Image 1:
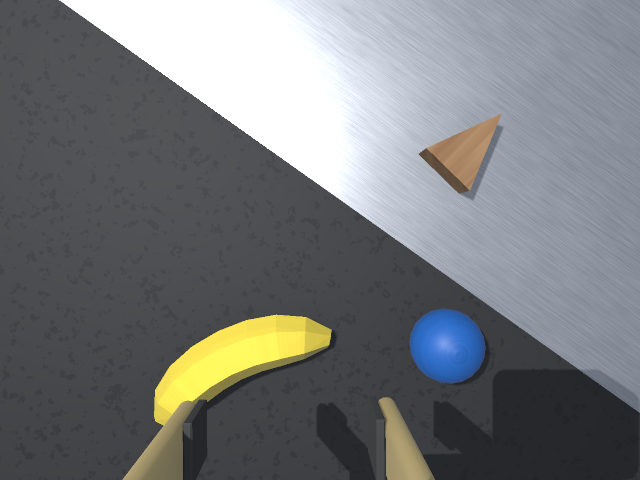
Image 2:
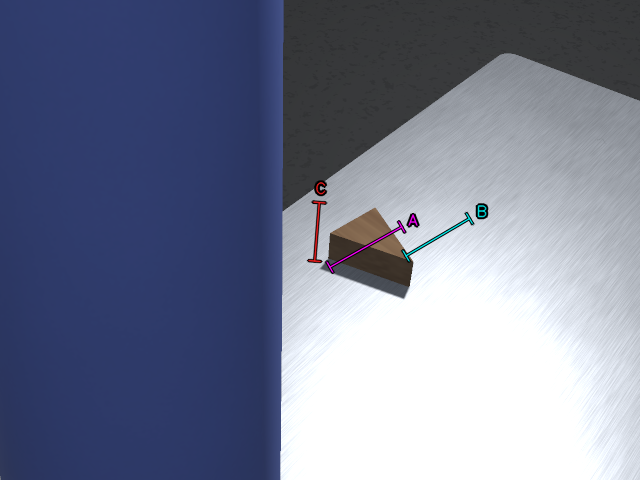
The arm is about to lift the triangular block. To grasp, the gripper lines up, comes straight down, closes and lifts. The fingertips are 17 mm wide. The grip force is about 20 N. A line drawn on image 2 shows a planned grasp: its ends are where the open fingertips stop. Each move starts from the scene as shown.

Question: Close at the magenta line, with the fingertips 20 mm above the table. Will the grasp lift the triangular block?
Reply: No.

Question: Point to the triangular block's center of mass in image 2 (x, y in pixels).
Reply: (371, 246)

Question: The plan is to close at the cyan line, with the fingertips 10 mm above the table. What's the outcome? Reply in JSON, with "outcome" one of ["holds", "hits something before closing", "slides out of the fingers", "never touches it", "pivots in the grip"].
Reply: {"outcome": "hits something before closing"}
